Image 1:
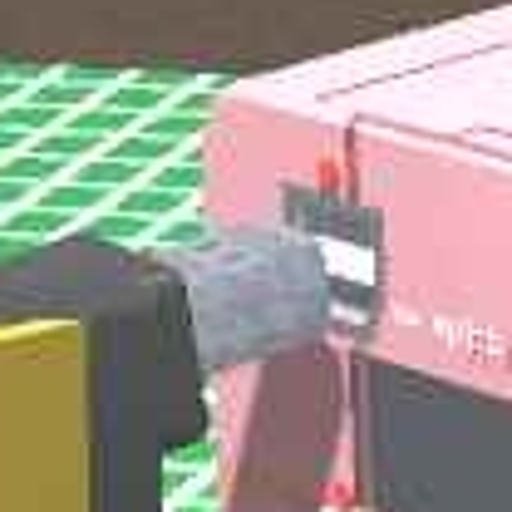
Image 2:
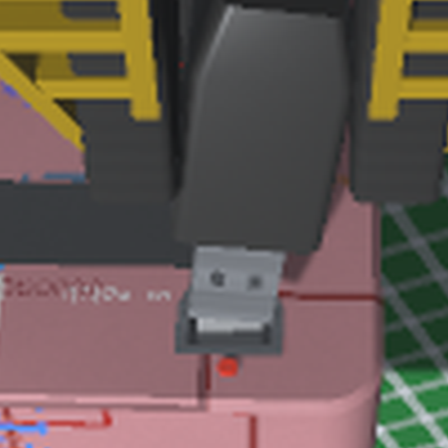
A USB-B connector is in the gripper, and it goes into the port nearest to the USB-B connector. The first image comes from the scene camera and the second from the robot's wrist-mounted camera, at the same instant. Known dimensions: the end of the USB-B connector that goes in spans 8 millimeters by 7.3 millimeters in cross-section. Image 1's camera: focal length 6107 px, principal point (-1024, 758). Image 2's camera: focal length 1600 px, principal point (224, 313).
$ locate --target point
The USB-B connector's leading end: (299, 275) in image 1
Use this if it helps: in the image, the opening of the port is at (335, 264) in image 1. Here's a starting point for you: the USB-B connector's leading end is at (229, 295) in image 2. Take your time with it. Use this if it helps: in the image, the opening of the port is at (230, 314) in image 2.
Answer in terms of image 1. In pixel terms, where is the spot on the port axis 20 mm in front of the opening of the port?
(101, 334)
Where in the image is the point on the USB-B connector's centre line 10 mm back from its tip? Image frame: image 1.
(173, 322)
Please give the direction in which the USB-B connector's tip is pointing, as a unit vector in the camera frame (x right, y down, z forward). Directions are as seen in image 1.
[0.91, -0.34, 0.24]
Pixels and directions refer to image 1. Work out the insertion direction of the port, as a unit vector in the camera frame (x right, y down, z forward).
[0.88, -0.27, 0.40]
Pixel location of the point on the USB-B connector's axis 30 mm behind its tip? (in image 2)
(271, 47)
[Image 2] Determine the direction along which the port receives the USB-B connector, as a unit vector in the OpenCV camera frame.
[0.02, 0.61, 0.79]
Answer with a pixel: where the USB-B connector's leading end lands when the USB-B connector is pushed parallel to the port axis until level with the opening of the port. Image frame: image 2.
(230, 314)
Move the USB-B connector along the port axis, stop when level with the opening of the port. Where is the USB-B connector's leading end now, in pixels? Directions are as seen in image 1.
(335, 264)
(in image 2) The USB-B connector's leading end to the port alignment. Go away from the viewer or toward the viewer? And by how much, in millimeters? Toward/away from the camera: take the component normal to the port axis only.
0.0 mm
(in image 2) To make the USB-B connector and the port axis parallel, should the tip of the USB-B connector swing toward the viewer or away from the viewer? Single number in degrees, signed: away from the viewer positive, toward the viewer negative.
6
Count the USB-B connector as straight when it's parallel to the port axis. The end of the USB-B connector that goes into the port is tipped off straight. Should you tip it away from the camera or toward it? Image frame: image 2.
away
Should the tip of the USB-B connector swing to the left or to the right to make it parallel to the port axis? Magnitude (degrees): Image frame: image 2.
right, 8°
